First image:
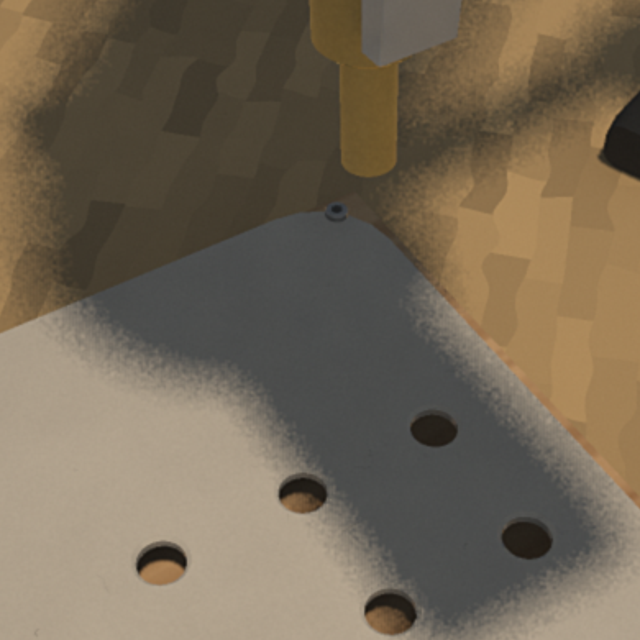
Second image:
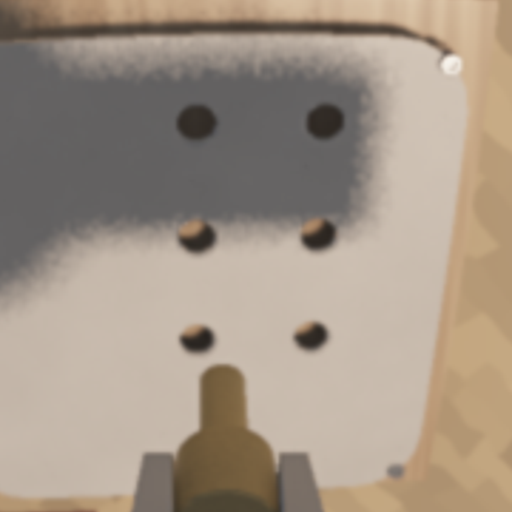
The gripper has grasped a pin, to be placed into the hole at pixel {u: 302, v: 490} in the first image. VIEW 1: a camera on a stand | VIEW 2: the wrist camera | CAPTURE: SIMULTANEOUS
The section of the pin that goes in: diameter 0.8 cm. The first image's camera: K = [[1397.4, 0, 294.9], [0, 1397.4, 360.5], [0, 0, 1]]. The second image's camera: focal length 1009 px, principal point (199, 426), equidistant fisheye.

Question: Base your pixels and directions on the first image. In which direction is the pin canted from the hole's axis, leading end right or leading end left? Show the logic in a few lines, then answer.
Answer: Leading end at (368, 159)
10 mm back along its center line: (368, 102)
If it were straight, that would be at (371, 104)
The difference has a component of 2.3 px left
At about 7.18 px/mm, that's 2.3 / 7.18 = 0.3 mm
Its back end leans asin(0.3 / 10) = 2° that way, so its leading end points right
So: right
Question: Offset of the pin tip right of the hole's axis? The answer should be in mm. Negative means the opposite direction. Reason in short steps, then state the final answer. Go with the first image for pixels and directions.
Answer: Leading end at (368, 159), hole at (302, 490)
Gap along the axis ≈ 73.9 mm
Pushed straight in, it lands at (355, 466)
Its miss has a component of 52.4 px right
Scale that way ≈ 5.46 px/mm
Offset = 52.4 / 5.46 = 9.6 mm
So: 9.6
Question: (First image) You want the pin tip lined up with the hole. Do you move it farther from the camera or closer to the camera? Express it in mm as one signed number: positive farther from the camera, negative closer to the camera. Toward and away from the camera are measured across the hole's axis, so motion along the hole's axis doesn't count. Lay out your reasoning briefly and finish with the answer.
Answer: The first image: leading end at (368, 159), hole at (302, 490)
The second image: leading end at (222, 383), hole at (197, 239)
Let g be the gap along the axis, d the offset away from the first image's camera, and s the offset to the right in the first image
s ≈ 9.6 mm
In the first image it looks 47.6 mm out along the axis: 0.58 g + 0.81 d - 0.03 s = 47.6
In the second image it looks 24.5 mm out along the axis: 0.46 g - 0.55 d - 0.69 s = 24.5
Solving: g = 74.5 mm, d = 5.7 mm
So: -5.7
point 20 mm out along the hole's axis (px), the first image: (302, 421)
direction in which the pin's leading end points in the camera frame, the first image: [0.04, 0.69, 0.72]
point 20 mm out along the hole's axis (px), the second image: (201, 281)
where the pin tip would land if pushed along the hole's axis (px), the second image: (198, 196)
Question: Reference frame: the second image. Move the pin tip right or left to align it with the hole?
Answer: left
